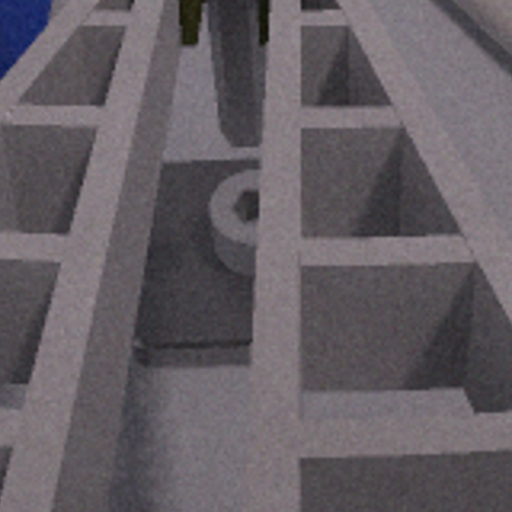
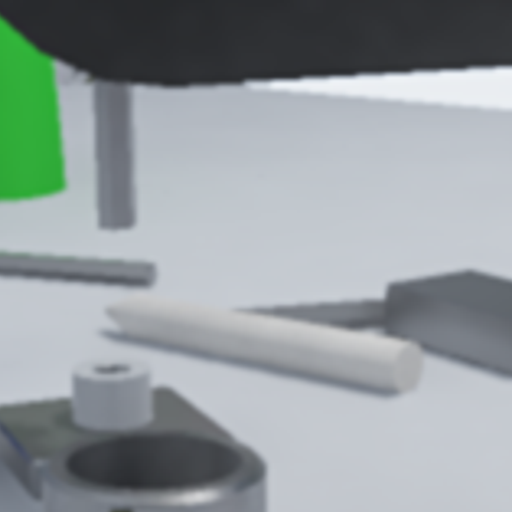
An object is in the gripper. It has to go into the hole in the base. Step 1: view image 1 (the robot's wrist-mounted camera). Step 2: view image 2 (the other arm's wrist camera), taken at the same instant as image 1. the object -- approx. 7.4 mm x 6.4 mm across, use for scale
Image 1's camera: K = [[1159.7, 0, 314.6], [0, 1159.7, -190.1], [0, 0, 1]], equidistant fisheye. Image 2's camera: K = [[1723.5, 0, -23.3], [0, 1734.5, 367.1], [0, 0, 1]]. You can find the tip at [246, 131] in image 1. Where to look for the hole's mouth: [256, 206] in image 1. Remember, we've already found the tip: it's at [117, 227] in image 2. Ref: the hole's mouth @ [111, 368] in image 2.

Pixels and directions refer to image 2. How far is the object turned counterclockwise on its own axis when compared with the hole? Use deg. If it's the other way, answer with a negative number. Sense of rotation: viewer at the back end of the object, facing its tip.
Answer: -3
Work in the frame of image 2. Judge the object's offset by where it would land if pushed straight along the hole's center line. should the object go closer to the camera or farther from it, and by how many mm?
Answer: farther from the camera, 7 mm
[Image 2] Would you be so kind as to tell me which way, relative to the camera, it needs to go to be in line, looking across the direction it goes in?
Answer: Away from the camera
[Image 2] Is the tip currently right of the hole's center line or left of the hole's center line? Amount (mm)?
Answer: Right, 2 mm
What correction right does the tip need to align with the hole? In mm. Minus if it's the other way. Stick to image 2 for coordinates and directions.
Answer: -2
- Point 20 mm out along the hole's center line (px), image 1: [249, 129]
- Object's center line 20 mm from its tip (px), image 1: [237, 33]
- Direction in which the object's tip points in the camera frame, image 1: [0.02, 0.82, 0.57]
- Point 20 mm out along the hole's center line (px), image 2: [107, 264]
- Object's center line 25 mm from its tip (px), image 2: [113, 88]
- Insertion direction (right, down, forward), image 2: [0.05, 0.96, 0.26]
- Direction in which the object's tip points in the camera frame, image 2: [0.05, 0.96, 0.26]
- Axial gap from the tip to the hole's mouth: 28 mm
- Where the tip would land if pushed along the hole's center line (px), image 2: [122, 377]
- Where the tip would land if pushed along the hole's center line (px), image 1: [257, 242]
